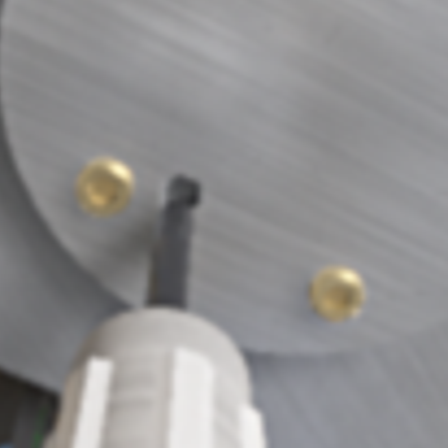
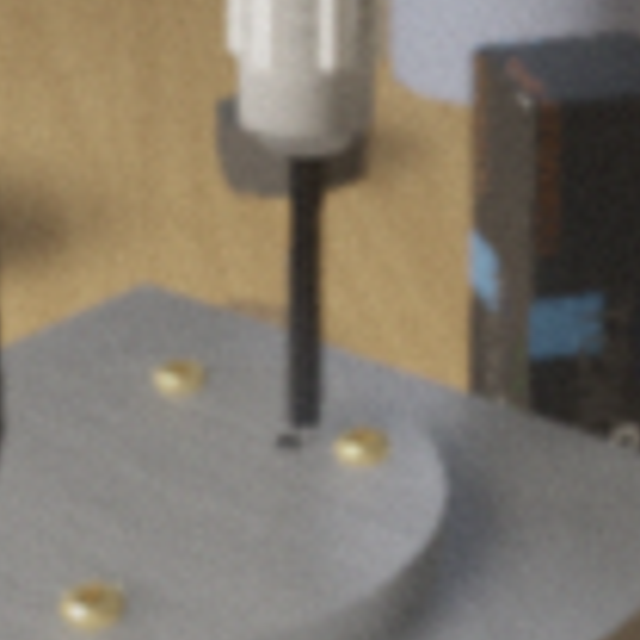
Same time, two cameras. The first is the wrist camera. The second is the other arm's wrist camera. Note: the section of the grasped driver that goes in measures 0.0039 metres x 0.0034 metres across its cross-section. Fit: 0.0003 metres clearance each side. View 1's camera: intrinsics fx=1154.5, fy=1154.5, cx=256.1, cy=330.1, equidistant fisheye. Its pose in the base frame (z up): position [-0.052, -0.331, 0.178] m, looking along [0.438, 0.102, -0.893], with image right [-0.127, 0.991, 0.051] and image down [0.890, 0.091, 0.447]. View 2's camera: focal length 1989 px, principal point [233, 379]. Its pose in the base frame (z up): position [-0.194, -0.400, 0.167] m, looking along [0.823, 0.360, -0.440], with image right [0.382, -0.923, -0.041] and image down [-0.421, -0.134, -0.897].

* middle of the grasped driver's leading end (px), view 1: [175, 213]
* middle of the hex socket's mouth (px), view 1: [181, 196]
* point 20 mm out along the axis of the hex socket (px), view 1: [179, 271]
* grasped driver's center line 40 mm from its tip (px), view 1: [155, 420]
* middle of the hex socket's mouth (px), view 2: [295, 440]
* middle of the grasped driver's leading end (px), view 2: [304, 424]
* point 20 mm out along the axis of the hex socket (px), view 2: [290, 274]
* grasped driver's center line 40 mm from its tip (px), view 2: [307, 74]
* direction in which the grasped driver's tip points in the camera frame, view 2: [0.01, 0.91, 0.41]
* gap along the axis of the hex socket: 1 mm
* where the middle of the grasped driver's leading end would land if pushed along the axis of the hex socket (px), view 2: [304, 435]
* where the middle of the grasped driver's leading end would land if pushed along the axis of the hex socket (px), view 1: [175, 208]

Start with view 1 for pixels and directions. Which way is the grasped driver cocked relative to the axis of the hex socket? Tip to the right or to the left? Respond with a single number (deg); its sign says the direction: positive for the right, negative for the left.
1

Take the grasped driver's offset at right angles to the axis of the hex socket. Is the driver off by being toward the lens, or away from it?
Away from the lens, 1 mm.

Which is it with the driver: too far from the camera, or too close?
Too far from the camera, 1 mm.
